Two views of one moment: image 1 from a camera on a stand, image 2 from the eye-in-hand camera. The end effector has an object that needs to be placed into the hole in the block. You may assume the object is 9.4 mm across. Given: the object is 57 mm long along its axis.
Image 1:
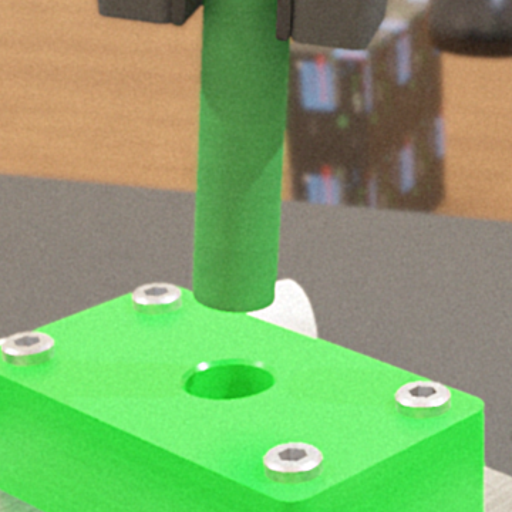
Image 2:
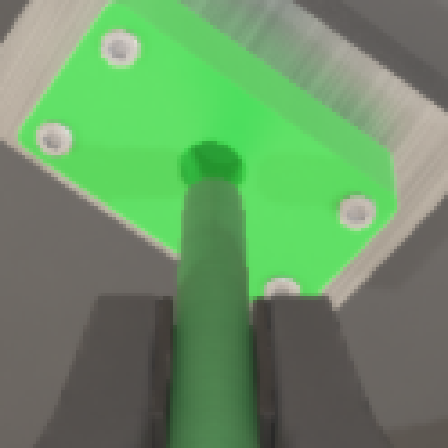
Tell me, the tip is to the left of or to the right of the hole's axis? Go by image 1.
Right
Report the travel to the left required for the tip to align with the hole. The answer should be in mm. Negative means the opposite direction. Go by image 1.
1
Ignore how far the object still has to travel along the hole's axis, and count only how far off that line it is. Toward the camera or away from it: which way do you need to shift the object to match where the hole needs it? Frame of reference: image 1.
Away
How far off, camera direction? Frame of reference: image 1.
1 mm too close to the camera.
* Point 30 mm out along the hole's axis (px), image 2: (183, 274)
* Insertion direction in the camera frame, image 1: [0.02, 0.87, 0.49]
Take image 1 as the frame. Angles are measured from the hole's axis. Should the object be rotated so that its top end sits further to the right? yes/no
no
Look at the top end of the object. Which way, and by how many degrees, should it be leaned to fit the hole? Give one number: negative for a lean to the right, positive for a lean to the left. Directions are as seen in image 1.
+6.8°
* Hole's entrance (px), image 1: (228, 378)
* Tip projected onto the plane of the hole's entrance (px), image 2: (221, 173)
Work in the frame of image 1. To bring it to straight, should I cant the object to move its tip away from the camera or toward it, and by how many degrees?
Tip toward the camera, 1.8°
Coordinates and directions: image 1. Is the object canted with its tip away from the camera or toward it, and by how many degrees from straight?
Tip away from the camera, 1.8°
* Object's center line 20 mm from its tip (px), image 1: (242, 125)
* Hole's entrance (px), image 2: (211, 171)
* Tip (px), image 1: (234, 296)
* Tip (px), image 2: (213, 205)
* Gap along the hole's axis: 10 mm
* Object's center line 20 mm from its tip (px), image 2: (213, 279)
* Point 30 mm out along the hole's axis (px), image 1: (207, 126)
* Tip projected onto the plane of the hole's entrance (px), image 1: (241, 380)
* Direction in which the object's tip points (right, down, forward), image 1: [-0.10, 0.86, 0.50]
